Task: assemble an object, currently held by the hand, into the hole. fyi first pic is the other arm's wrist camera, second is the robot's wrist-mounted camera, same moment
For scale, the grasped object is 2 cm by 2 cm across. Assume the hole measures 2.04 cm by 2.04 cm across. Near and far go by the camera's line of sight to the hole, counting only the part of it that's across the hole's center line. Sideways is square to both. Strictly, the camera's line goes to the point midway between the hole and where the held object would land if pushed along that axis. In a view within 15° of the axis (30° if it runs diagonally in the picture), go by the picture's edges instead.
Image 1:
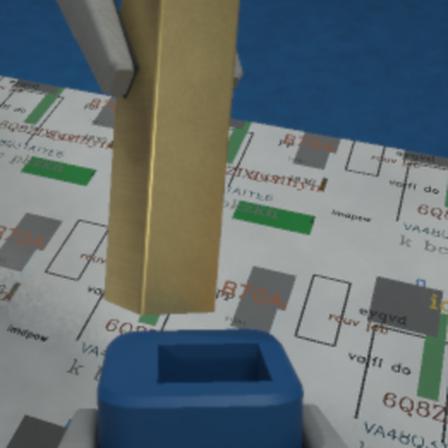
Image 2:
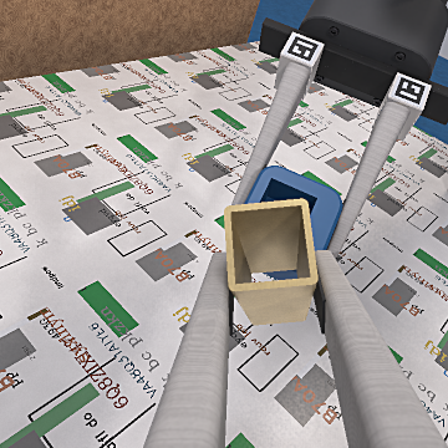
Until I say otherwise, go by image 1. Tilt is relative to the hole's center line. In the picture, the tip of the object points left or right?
left

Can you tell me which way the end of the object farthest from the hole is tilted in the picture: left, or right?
Right

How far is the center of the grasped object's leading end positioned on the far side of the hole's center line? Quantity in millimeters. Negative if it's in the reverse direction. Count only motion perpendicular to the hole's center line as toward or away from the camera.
32.4

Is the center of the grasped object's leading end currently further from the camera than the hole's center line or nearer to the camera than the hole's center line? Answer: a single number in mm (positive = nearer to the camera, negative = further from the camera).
-32.4

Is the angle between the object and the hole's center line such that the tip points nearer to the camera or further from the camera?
Nearer

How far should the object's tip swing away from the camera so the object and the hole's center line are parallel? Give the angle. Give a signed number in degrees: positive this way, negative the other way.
6

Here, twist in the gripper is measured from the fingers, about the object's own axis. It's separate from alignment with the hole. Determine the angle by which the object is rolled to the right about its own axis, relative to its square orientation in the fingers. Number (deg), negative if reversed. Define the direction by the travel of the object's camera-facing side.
4

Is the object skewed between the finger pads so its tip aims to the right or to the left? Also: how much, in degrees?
4° left

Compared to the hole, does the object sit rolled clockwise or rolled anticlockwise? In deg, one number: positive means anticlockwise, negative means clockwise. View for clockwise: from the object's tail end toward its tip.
29

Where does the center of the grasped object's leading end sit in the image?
[158, 305]

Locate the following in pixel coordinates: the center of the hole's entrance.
[211, 361]

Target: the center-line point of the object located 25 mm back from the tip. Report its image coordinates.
[165, 198]

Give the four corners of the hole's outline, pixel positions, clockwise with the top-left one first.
[158, 344], [257, 343], [272, 381], [157, 383]

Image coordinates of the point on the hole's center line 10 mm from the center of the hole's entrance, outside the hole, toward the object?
[211, 311]

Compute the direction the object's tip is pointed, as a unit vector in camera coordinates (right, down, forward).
[-0.07, 0.99, 0.14]

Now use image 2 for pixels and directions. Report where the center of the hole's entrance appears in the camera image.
[284, 209]

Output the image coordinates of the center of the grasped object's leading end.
[276, 294]

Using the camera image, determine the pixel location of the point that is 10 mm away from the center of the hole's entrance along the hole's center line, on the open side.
[287, 199]

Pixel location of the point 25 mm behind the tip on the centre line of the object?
[274, 282]

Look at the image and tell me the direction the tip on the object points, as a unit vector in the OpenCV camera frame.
[0.08, 0.41, 0.91]

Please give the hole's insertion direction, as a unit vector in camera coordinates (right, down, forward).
[-0.04, 0.46, 0.89]

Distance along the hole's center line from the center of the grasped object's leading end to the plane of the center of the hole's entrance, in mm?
1.8 mm

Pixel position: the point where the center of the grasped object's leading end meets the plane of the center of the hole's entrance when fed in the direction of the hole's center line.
[275, 295]

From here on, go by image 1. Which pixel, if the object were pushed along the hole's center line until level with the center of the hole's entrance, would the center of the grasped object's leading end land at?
[158, 313]
